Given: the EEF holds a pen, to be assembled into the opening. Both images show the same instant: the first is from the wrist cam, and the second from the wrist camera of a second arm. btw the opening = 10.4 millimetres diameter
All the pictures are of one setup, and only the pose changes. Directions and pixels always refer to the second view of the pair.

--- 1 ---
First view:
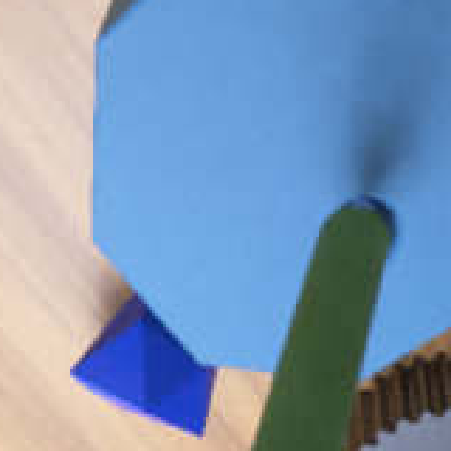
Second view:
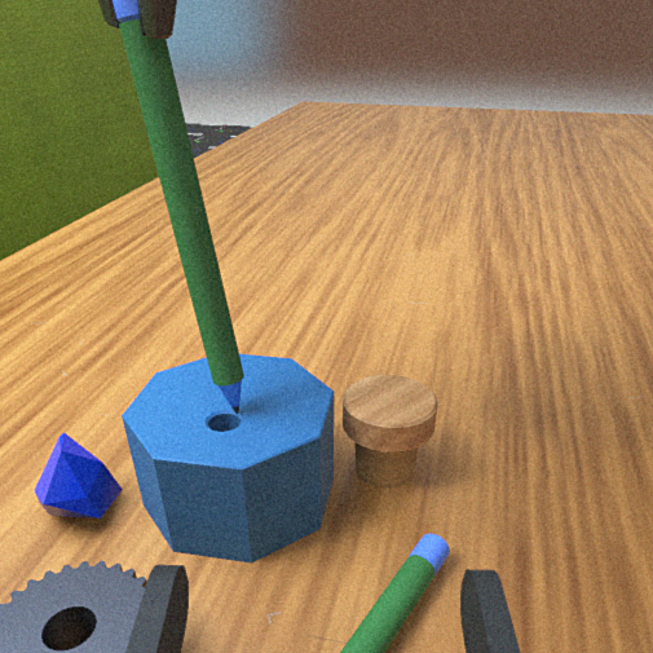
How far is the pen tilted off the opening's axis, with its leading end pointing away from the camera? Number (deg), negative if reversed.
-7

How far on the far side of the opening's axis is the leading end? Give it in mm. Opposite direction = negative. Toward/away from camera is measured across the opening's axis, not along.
+3
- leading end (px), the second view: [237, 413]
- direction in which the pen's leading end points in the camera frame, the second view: [0.14, 0.85, 0.50]
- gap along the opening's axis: 0 mm

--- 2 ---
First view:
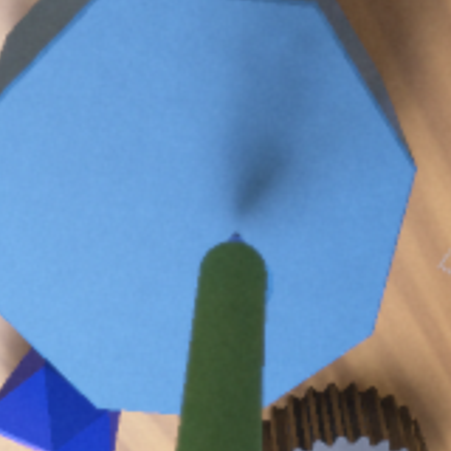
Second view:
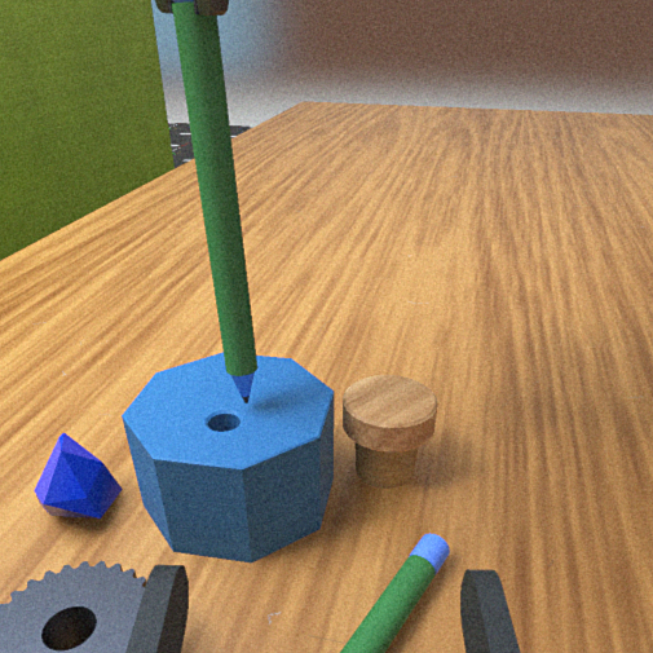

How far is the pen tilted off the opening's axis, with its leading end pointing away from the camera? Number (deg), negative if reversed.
-4

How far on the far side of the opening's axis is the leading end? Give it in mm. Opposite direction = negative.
+5
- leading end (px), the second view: [246, 402]
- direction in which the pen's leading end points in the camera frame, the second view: [0.04, 0.84, 0.54]
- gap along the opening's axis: 2 mm

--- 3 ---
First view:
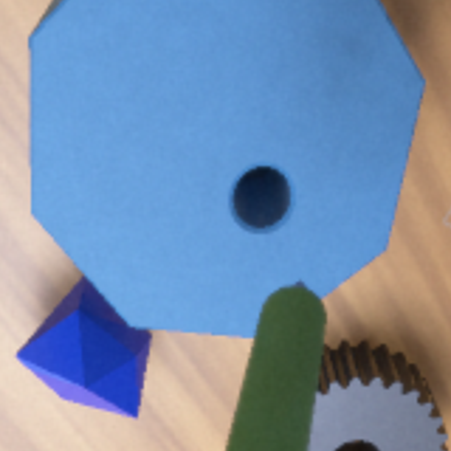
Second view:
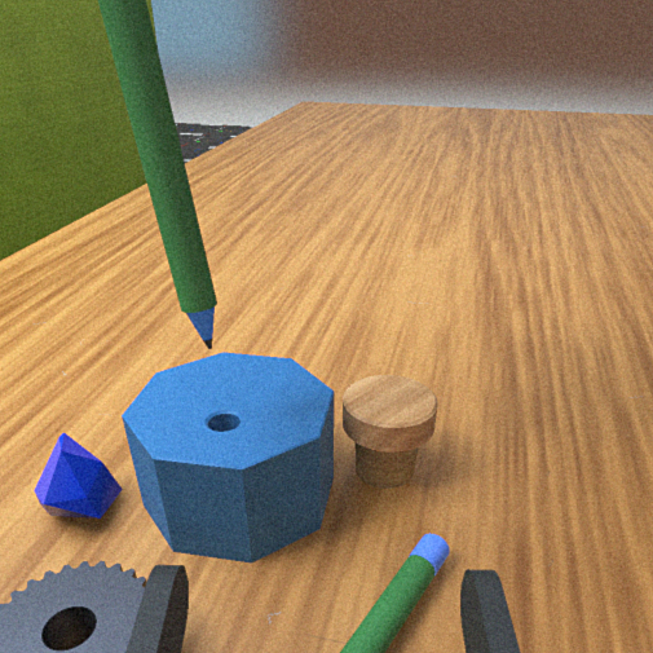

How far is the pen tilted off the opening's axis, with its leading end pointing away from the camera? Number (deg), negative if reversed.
-8

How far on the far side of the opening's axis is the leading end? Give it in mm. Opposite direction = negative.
-6
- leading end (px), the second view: [210, 348]
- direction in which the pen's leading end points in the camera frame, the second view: [0.14, 0.86, 0.50]
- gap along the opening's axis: 29 mm

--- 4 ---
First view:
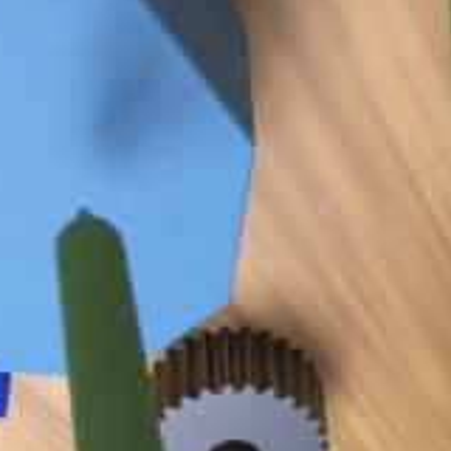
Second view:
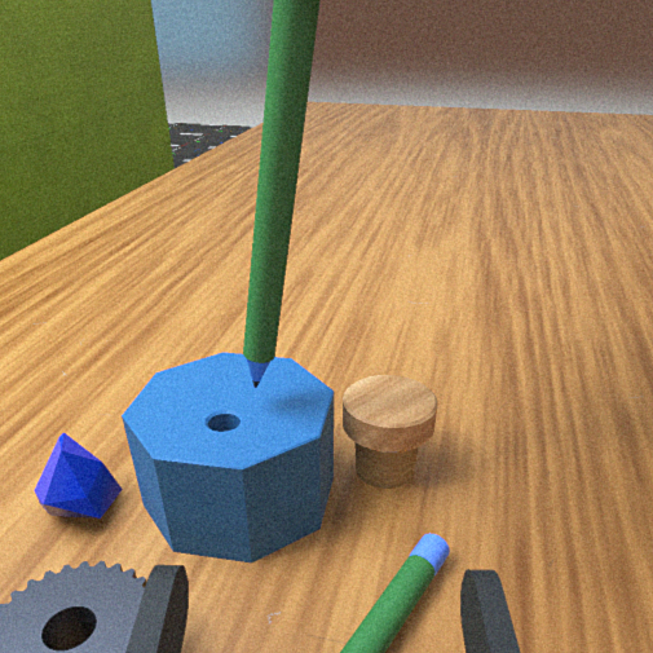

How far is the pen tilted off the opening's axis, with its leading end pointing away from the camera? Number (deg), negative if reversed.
+4

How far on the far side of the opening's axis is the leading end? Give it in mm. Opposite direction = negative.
+6
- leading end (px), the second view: [255, 386]
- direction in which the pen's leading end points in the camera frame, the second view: [-0.16, 0.77, 0.62]
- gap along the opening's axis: 8 mm
